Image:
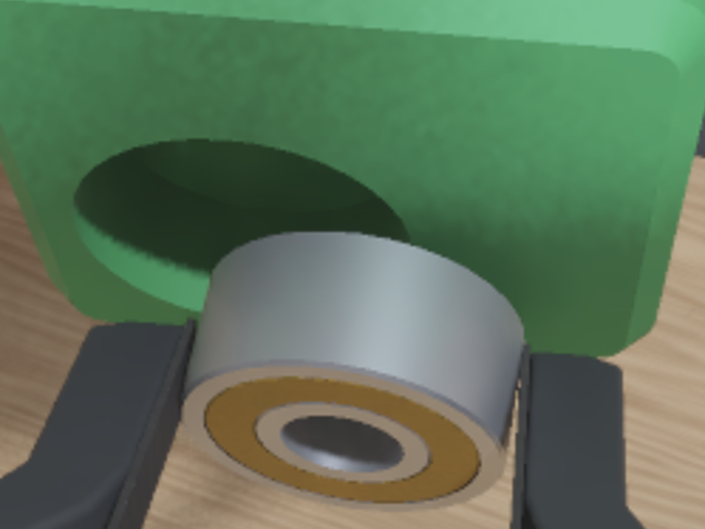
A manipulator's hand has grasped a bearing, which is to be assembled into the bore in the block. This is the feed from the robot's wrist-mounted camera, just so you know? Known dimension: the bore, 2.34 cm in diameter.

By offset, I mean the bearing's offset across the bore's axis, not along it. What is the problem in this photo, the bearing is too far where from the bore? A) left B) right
B

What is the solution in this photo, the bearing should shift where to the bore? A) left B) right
A

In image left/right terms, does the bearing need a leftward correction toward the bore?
Yes

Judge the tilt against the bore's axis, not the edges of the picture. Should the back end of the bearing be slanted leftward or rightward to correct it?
It should be slanted rightward.

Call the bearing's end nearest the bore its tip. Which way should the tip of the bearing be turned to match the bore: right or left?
Left

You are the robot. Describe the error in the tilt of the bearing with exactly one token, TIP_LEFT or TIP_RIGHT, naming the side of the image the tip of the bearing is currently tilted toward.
TIP_RIGHT

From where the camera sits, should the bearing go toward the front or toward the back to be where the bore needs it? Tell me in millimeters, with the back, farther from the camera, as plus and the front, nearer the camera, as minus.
-4 mm
